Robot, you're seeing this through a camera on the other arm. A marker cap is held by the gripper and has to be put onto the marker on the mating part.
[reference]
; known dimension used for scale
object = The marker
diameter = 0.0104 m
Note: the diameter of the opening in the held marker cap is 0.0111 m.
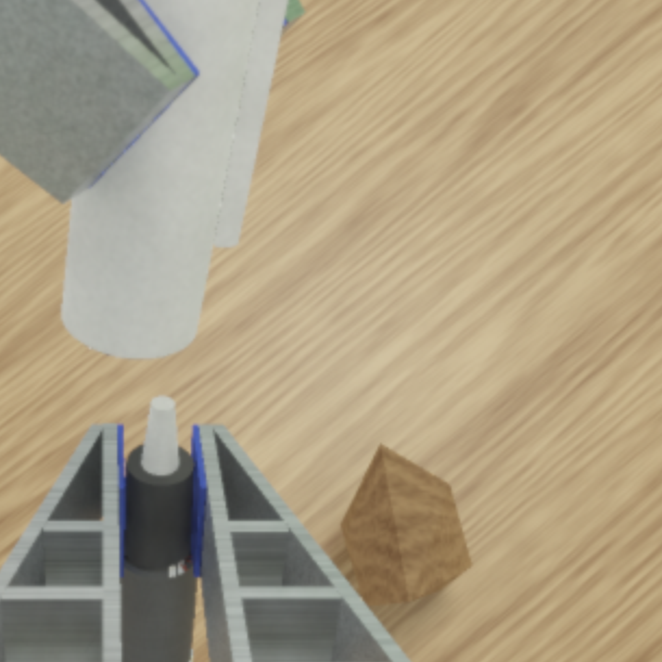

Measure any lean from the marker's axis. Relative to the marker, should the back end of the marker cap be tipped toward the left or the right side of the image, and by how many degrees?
Toward the left side, 6 degrees
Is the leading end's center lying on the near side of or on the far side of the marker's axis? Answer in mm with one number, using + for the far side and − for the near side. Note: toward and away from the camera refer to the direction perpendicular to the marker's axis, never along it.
-18.9
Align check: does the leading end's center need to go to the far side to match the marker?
Yes
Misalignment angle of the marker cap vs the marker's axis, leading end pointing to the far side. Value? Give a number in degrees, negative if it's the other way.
0
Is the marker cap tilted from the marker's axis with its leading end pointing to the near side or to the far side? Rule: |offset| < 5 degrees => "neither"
neither
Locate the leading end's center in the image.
(129, 321)
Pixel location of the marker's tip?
(162, 403)
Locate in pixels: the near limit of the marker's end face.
(162, 410)
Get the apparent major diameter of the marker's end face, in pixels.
24
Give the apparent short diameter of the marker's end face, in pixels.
14
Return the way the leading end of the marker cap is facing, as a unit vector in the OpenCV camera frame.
[-0.11, 0.78, 0.61]
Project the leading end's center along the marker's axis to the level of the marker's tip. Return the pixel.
(125, 498)
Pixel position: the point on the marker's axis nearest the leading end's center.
(170, 235)
